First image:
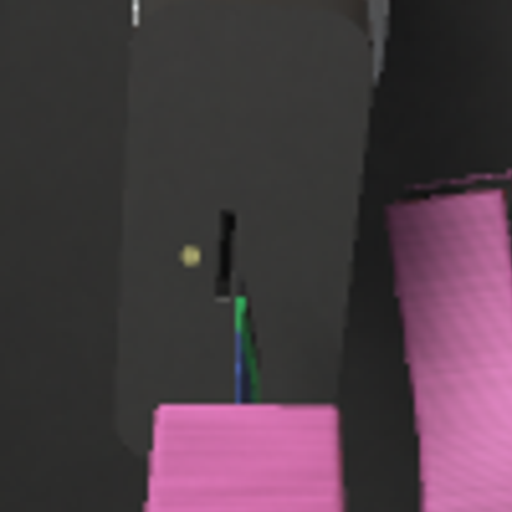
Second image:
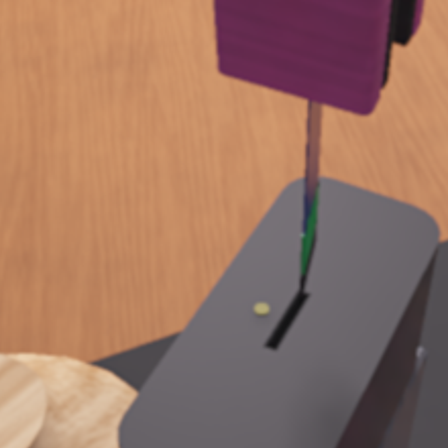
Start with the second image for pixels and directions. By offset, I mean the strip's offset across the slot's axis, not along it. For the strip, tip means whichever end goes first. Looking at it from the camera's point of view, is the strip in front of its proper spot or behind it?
front

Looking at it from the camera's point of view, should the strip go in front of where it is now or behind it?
behind

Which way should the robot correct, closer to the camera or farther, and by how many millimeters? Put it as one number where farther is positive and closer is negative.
+1.0 mm

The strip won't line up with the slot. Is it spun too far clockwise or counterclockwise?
It's spun 13° too far counterclockwise.

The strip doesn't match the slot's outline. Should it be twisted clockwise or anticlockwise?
clockwise

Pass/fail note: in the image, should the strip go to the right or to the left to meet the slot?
To the left

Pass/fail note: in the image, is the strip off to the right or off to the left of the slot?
Off to the right
